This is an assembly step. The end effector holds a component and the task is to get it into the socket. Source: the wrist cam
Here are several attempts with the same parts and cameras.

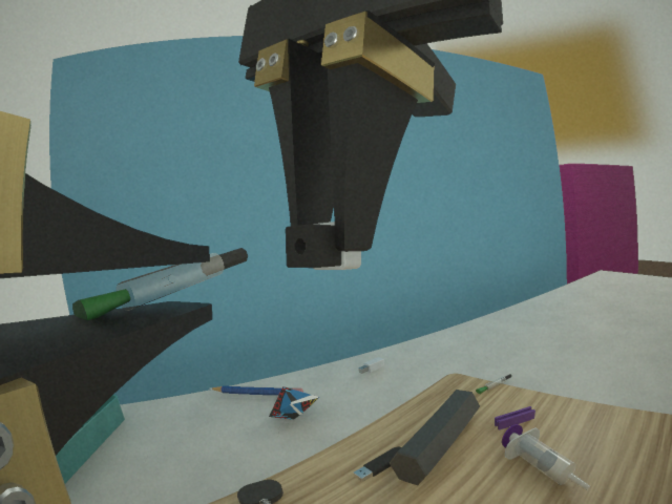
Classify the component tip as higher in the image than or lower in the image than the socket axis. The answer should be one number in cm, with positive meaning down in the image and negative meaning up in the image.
+0.23

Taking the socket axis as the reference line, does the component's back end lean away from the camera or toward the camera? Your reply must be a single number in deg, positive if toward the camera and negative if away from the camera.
+12

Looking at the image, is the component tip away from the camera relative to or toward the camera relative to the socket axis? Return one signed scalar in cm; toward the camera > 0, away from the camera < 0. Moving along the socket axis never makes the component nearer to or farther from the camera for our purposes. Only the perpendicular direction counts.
-0.28

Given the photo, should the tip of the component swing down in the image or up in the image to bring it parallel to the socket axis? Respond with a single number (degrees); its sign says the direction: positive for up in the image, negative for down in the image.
-12

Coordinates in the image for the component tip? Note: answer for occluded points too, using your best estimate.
(242, 255)

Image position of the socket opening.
(299, 246)

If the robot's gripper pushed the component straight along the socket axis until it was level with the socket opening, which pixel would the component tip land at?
(294, 253)

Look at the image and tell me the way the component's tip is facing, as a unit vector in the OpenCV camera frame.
[0.47, -0.22, 0.86]

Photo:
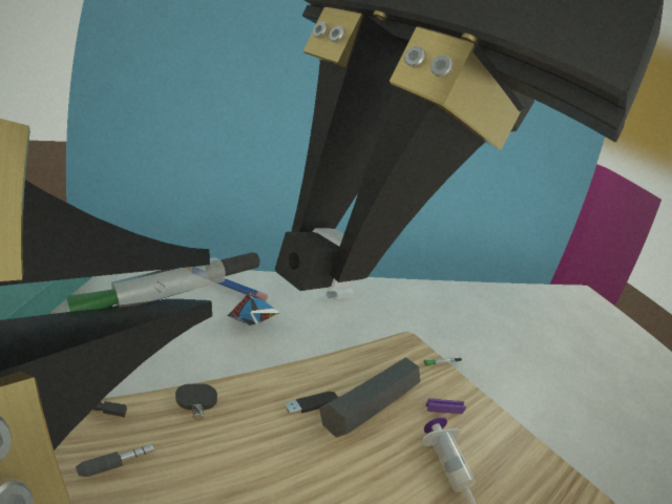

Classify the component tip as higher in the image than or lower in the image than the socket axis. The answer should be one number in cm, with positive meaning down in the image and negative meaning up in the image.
-0.10

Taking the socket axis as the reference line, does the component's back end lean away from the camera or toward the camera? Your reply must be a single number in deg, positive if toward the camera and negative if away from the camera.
-7

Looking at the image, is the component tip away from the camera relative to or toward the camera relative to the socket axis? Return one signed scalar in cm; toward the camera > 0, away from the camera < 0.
-0.18

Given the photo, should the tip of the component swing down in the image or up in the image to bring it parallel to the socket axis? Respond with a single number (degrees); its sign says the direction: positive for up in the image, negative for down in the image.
-10

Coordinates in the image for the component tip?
(256, 259)

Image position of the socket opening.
(293, 260)

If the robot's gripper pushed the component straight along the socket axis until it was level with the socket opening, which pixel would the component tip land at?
(289, 258)

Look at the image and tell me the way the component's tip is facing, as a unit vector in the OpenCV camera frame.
[0.72, -0.20, 0.66]

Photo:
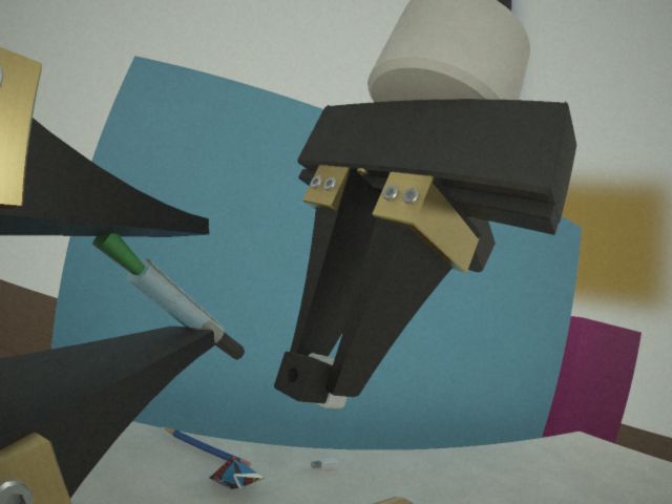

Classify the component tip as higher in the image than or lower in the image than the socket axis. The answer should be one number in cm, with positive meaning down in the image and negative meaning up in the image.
-0.39

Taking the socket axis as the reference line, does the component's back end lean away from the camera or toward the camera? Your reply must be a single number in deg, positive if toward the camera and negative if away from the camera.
+9

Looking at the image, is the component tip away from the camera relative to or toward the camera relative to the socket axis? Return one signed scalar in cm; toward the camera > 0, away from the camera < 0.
-0.04

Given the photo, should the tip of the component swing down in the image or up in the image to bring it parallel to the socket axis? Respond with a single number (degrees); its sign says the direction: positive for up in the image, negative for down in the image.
+18

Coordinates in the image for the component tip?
(238, 353)

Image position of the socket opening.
(292, 375)

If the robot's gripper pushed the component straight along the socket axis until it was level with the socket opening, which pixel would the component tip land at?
(293, 364)

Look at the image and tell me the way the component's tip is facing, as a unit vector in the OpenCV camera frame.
[0.41, 0.63, 0.66]

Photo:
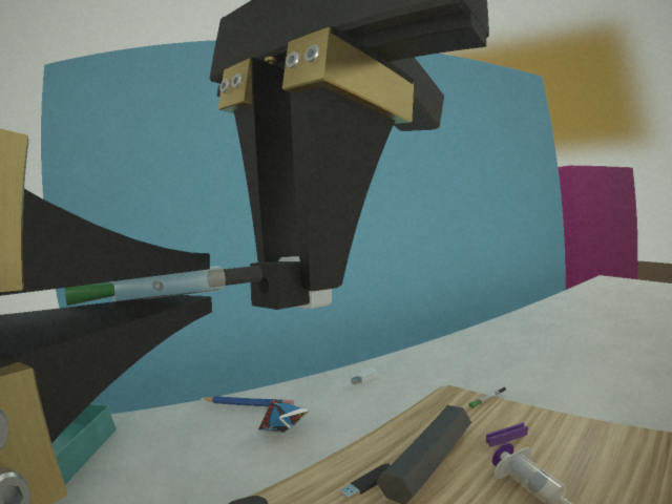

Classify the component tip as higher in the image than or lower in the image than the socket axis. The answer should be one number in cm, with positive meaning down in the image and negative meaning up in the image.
-0.40

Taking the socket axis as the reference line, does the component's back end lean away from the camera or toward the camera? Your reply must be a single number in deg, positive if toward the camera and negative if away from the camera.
-10

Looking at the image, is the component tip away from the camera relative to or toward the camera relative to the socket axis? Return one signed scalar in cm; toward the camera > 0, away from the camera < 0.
+0.84

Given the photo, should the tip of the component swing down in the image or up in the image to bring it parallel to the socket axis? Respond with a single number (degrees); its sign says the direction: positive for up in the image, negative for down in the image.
-2

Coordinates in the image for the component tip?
(259, 273)

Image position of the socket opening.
(263, 285)

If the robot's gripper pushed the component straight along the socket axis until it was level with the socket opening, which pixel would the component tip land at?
(278, 271)

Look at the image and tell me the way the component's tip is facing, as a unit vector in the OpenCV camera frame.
[0.77, -0.07, 0.63]

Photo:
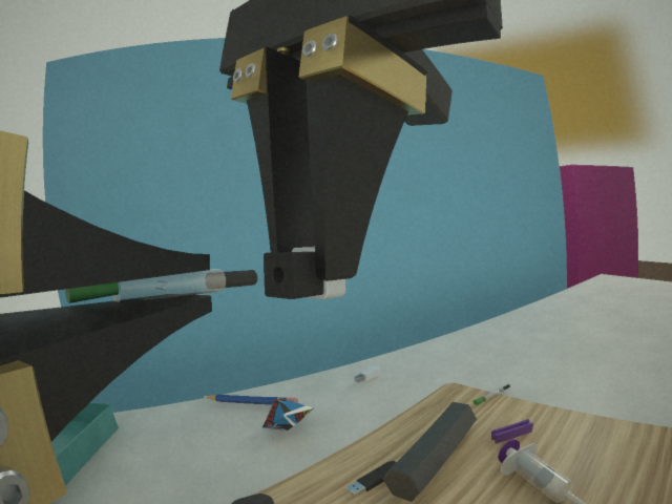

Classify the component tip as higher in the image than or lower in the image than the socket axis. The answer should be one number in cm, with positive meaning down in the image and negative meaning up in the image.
0.00

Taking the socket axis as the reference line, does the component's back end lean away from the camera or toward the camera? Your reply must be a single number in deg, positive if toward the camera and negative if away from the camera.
0

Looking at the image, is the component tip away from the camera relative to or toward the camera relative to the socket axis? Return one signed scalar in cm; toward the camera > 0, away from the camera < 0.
0.00

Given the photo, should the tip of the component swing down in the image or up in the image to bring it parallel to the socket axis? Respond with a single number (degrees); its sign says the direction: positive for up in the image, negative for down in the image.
0

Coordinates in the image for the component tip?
(253, 277)

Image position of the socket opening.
(277, 275)

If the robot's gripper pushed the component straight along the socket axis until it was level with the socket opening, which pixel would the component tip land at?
(277, 275)

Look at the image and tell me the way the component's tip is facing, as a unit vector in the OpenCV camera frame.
[0.65, -0.02, 0.76]

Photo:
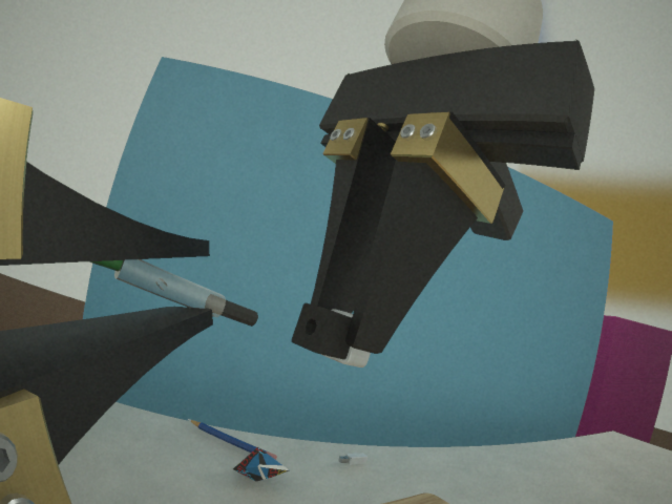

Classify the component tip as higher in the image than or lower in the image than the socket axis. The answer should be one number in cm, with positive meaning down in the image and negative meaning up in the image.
+0.30

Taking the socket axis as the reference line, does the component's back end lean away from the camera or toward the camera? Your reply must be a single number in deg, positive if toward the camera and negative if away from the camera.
-1

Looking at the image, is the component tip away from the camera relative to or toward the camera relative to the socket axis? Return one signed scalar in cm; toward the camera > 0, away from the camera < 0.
-0.12

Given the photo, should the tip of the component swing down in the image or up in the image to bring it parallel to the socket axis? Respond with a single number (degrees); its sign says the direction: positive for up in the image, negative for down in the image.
+2

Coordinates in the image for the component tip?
(253, 318)

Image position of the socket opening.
(310, 326)

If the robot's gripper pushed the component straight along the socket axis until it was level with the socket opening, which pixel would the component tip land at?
(305, 334)

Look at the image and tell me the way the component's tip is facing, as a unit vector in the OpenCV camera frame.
[0.68, 0.39, 0.62]

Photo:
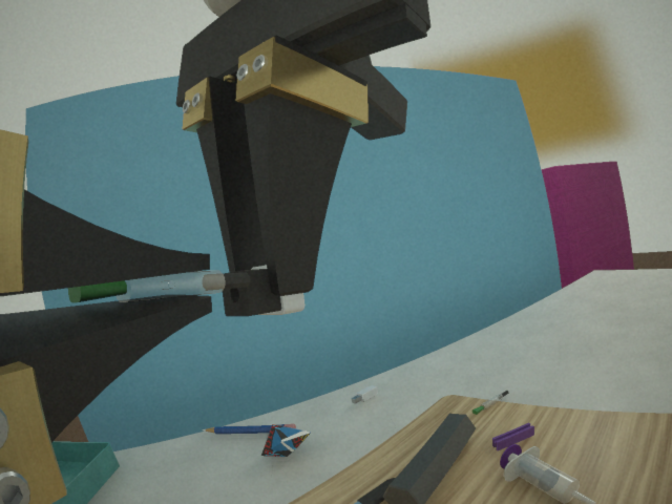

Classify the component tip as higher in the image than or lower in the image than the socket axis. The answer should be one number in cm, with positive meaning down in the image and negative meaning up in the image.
-0.43

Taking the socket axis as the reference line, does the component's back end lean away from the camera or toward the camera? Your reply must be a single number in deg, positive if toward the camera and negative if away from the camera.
+10

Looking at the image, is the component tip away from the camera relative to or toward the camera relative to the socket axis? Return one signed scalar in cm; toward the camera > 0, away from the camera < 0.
+0.80

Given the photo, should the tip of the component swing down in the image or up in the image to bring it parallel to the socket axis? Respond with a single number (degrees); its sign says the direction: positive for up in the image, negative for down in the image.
+1

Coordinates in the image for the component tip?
(245, 279)

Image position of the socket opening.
(234, 294)

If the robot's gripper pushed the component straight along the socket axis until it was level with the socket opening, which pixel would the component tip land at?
(246, 279)

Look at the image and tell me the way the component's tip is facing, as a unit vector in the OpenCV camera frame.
[0.50, 0.01, 0.87]

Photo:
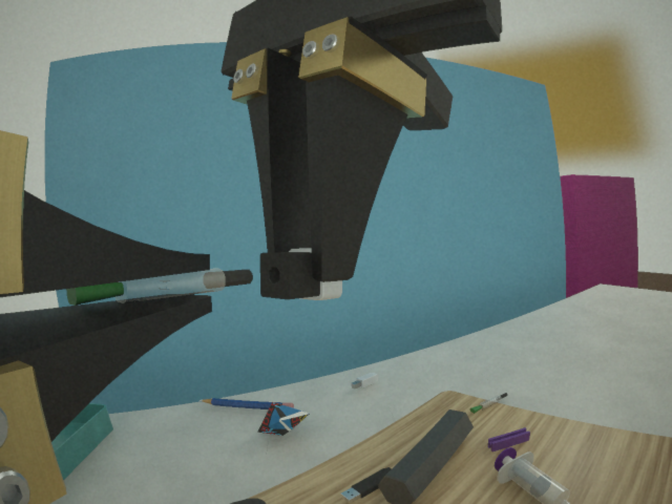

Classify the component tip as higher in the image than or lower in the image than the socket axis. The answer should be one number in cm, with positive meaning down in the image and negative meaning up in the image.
-0.01

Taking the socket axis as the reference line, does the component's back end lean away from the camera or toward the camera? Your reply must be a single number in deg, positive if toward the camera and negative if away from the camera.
+7

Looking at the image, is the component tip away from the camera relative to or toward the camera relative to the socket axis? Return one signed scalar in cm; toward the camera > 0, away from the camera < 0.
-0.22

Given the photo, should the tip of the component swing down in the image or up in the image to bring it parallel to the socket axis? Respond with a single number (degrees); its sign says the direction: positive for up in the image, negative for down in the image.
-2

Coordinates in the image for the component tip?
(248, 276)

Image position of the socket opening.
(274, 275)

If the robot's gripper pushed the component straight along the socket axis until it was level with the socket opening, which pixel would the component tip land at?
(269, 275)

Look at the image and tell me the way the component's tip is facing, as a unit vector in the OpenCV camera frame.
[0.55, -0.02, 0.83]
